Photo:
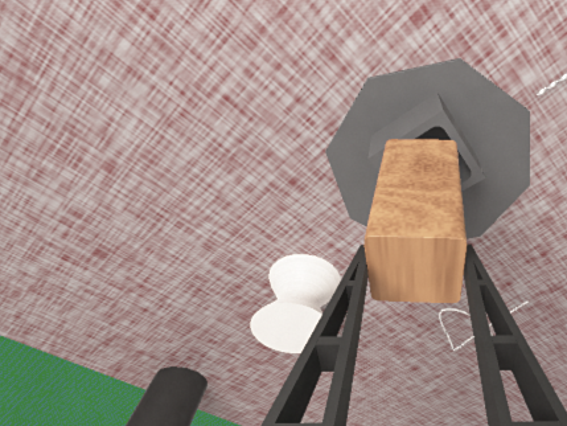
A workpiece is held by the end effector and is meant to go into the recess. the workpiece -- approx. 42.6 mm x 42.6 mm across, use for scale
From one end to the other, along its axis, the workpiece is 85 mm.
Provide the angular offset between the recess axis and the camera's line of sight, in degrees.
28
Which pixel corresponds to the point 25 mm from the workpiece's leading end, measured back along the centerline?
(419, 193)
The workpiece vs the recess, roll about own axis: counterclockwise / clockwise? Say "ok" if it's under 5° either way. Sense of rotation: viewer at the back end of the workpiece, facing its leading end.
Clockwise
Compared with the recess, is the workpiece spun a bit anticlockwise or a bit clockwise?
clockwise
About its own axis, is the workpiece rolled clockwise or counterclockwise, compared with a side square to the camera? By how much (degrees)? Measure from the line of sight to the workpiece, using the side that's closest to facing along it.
2° counterclockwise
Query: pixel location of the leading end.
(421, 170)
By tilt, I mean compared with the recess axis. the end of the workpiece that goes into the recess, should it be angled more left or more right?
left
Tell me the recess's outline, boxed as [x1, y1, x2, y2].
[380, 122, 474, 207]
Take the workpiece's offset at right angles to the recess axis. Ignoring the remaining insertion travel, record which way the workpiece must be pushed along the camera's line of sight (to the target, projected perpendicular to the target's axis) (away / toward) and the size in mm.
Away, 11.1 mm
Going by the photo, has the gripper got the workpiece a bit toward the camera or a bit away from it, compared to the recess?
A bit toward the camera, 11.1 mm.
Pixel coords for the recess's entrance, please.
(428, 168)
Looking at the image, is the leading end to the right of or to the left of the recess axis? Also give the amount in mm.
5.0 mm left
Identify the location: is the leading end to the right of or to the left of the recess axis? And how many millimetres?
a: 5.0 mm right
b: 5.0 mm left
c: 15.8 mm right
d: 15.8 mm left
b
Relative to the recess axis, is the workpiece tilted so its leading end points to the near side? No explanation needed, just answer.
Yes
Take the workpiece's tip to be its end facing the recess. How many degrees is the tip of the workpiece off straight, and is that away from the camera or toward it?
3°, toward the camera
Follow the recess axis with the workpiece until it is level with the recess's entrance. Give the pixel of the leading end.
(419, 155)
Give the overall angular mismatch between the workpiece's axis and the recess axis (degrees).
6
